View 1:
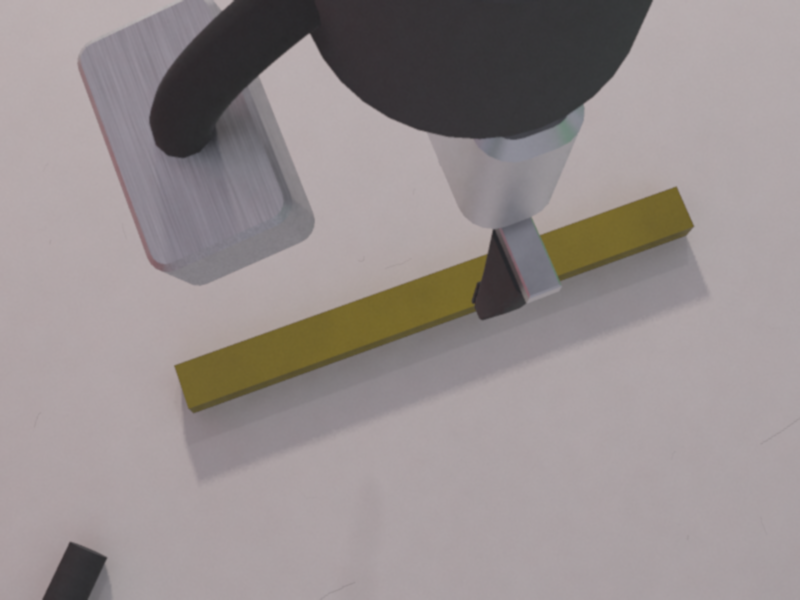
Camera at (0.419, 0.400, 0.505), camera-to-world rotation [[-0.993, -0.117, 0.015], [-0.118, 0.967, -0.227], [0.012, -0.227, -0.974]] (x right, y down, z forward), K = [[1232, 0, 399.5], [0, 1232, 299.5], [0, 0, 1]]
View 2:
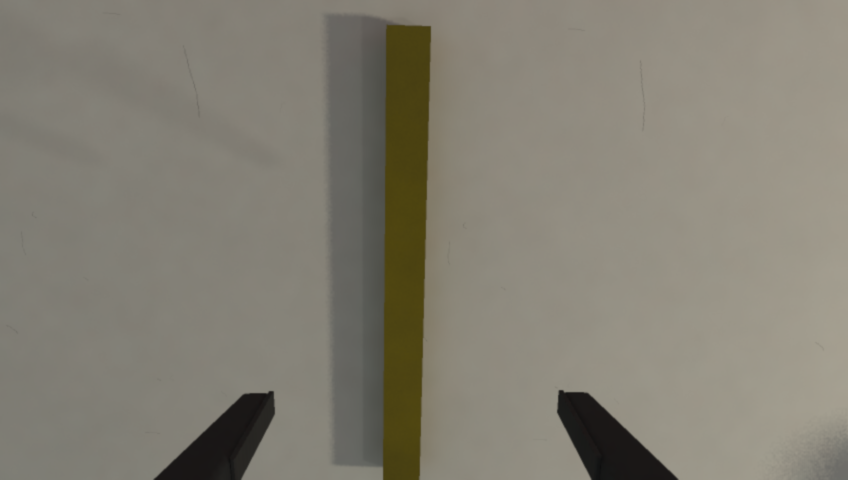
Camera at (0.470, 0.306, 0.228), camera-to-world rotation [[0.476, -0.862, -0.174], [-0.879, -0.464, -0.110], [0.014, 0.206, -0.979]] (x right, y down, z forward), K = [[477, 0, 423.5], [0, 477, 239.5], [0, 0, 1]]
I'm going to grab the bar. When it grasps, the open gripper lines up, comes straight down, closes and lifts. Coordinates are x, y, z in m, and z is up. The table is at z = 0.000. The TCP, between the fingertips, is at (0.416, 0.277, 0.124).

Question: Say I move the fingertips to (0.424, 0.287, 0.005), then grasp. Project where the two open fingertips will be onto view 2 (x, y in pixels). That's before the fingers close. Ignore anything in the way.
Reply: (335, 247) and (476, 247)

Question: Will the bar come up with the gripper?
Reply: Yes

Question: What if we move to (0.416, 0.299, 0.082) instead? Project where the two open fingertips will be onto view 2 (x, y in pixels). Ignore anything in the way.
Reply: (249, 301) and (460, 301)

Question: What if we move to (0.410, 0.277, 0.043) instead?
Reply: (325, 308) and (492, 308)

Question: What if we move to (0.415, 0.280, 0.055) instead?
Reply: (320, 302) and (498, 302)

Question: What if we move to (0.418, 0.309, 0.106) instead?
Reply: (187, 307) and (440, 307)

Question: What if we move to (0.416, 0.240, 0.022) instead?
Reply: (413, 316) and (561, 316)
